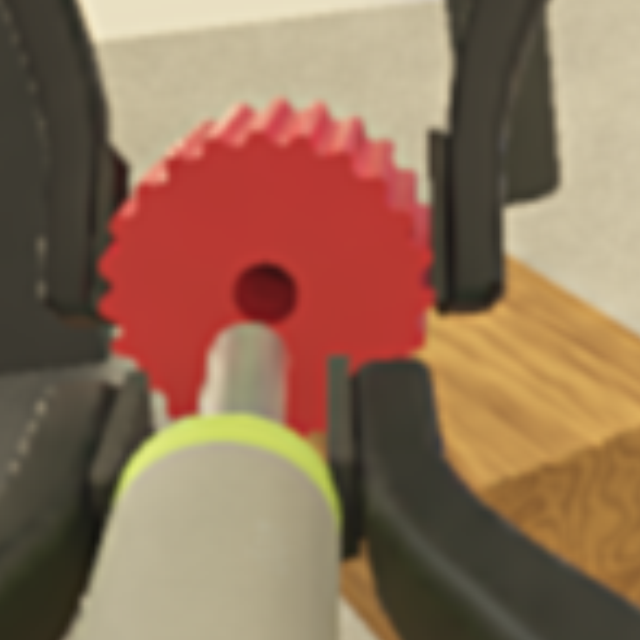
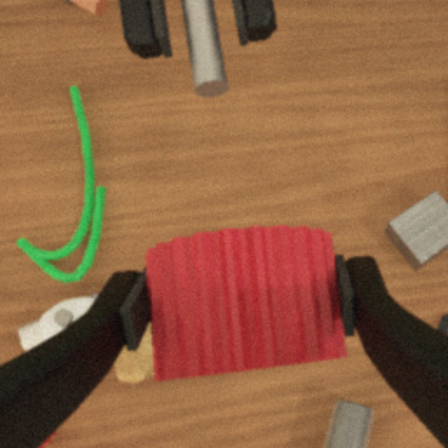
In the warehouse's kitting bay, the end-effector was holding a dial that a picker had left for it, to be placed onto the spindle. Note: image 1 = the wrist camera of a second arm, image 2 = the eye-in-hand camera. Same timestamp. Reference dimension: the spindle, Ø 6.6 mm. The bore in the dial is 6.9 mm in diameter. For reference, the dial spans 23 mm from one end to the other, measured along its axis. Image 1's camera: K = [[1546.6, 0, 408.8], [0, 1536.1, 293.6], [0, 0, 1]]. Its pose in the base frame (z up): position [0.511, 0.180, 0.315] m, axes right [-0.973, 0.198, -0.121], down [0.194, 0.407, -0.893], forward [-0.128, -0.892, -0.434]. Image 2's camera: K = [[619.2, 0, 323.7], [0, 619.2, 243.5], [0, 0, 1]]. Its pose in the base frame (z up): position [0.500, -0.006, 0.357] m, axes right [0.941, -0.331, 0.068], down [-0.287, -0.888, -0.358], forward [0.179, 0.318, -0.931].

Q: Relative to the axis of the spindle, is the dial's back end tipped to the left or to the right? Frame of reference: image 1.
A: right

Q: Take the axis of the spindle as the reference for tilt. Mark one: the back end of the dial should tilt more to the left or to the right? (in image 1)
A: left

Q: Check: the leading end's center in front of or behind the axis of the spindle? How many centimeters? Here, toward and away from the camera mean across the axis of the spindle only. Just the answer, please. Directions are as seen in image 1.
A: behind, 0.4 cm

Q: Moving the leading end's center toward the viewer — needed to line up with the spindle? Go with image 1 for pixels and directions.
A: yes

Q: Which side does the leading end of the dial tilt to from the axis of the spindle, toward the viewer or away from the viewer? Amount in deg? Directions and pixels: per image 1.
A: toward, 3°

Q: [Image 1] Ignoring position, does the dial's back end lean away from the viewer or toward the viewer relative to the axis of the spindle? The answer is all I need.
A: away
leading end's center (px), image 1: (265, 294)
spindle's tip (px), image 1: (249, 360)
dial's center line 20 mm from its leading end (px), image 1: (285, 248)
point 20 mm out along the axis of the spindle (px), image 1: (259, 285)
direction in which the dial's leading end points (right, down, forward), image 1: [-0.02, 0.27, -0.96]
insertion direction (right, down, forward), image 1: [0.05, 0.32, -0.95]
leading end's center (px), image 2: (240, 246)
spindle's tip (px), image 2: (211, 89)
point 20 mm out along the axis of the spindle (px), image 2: (228, 187)
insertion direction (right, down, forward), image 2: [-0.19, -0.96, 0.23]
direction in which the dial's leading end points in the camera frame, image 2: [-0.12, -0.98, 0.17]
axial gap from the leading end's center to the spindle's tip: 3.0 cm
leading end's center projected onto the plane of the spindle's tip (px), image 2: (216, 99)
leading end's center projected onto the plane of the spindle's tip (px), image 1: (251, 409)

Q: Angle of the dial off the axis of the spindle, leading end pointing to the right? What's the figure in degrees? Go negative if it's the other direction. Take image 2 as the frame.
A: 4

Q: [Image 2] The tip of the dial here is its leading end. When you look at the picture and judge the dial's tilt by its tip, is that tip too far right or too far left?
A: The tip is too far right.
